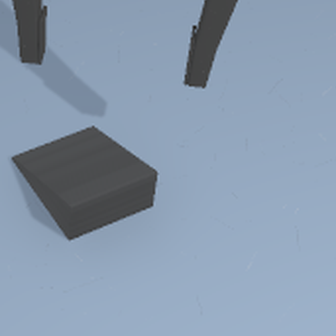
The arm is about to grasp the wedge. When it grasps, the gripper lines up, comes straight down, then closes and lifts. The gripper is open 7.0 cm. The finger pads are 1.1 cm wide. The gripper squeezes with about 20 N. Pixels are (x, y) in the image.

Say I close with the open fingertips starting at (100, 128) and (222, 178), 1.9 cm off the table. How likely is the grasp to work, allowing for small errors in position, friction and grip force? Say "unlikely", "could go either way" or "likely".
unlikely
